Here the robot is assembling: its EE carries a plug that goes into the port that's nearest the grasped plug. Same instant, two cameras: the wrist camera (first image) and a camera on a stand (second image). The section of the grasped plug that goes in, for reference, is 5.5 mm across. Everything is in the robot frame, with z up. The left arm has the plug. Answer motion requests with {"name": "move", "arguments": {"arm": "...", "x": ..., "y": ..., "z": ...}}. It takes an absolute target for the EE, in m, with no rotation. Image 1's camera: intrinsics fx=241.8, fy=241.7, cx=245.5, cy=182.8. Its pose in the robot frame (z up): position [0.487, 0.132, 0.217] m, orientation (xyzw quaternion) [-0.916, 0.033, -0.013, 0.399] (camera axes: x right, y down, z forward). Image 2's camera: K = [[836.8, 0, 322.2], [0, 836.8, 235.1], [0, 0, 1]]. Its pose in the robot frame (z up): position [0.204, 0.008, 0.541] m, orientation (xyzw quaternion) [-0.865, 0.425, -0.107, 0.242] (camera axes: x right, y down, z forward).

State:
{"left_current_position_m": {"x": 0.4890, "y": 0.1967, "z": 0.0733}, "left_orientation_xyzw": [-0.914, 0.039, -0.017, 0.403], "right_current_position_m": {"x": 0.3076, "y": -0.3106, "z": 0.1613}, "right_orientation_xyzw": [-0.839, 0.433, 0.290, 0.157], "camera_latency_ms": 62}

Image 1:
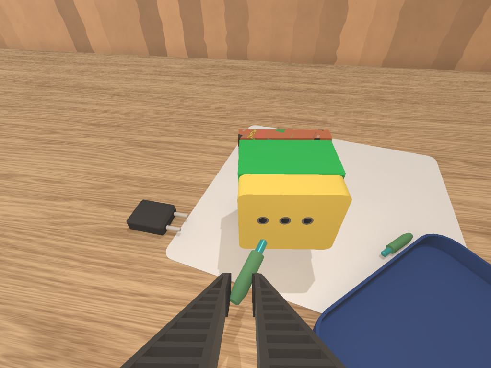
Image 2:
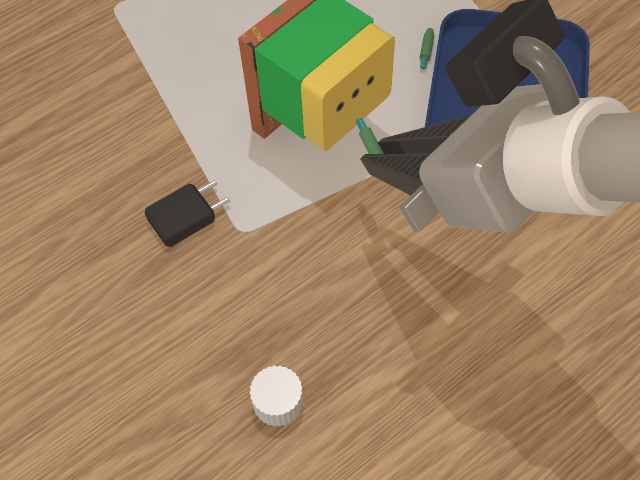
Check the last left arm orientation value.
[-0.914, 0.039, -0.017, 0.403]
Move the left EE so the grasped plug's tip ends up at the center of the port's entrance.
{"name": "move", "arguments": {"arm": "left", "x": 0.4903, "y": 0.2142, "z": 0.0734}}
